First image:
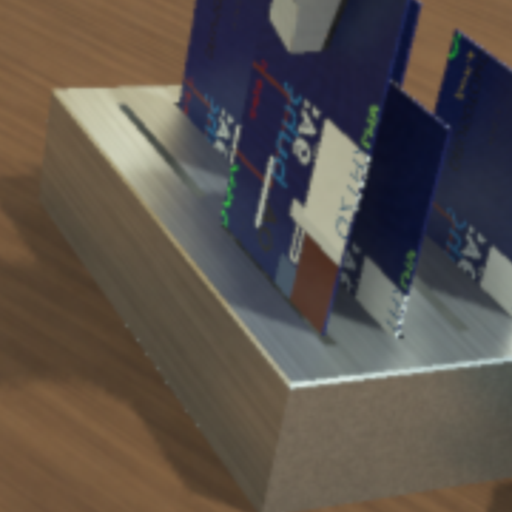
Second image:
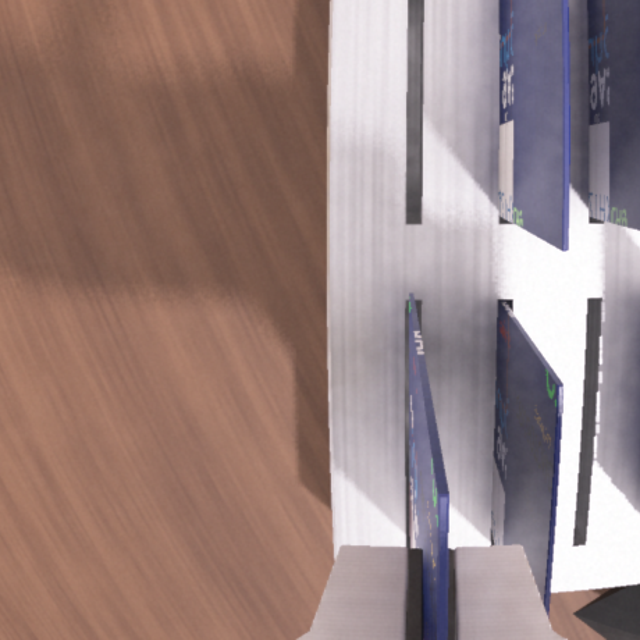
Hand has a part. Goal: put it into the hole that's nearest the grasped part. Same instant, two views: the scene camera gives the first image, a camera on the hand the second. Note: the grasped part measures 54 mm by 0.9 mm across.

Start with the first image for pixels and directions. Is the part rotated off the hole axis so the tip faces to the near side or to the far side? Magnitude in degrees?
1 degree to the near side
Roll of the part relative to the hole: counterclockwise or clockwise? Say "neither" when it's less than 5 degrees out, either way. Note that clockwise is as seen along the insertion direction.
neither
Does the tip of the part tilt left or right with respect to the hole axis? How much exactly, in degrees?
1 degree left
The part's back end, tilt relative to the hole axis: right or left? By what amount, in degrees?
1 degree right
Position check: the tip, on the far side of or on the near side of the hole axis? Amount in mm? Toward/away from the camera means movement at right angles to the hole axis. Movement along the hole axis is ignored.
2 mm to the far side
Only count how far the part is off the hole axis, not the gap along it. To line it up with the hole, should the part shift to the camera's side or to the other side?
the camera's side
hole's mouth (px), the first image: (275, 281)
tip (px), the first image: (269, 275)
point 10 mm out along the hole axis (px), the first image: (283, 244)
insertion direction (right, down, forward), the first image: [-0.16, 0.85, 0.50]
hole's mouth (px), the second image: (413, 435)
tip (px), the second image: (411, 424)
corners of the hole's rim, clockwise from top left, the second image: (405, 299), (421, 299), (420, 553), (405, 553)
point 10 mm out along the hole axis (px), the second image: (413, 454)
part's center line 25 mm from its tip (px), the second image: (416, 476)
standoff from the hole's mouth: 0 mm
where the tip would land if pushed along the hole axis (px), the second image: (411, 423)
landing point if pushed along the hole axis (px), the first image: (269, 276)
